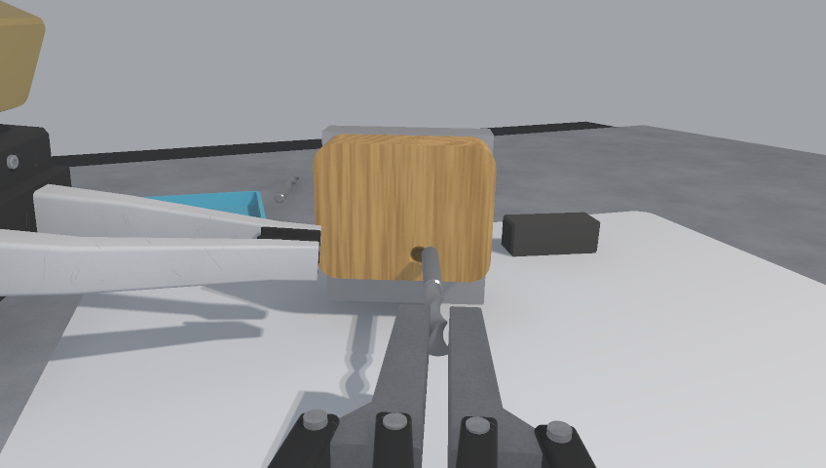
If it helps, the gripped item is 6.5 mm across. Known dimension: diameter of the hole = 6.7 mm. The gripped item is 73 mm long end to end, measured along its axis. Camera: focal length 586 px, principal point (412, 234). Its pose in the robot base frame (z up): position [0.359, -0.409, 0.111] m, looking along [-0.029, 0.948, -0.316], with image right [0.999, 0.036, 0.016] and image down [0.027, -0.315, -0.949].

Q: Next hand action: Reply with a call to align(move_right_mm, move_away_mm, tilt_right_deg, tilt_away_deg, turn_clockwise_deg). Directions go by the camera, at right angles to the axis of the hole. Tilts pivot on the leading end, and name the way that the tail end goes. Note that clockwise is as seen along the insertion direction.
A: align(-4.2, 2.1, -2, 0, 0)
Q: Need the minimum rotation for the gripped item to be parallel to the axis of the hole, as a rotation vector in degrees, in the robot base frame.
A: [0, 0, -2]
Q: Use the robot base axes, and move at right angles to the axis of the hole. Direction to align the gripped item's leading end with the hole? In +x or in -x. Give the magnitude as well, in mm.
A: -x, 4.2 mm
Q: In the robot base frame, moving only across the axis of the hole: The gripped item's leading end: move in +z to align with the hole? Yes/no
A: no
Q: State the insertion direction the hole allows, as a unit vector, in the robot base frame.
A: [0.00, 1.00, 0.00]
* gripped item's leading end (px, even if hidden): (429, 254)
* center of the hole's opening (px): (418, 256)
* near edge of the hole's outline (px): (419, 247)
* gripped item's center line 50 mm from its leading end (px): (435, 312)
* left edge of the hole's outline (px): (410, 255)
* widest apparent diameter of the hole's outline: 17 px
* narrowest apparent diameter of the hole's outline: 16 px
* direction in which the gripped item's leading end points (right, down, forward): [-0.01, -0.32, 0.95]
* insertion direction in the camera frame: [0.04, -0.32, 0.95]
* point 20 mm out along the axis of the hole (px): (417, 275)
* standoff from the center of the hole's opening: 2.8 mm
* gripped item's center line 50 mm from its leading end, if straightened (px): (428, 311)
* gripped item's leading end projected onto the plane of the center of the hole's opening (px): (429, 251)
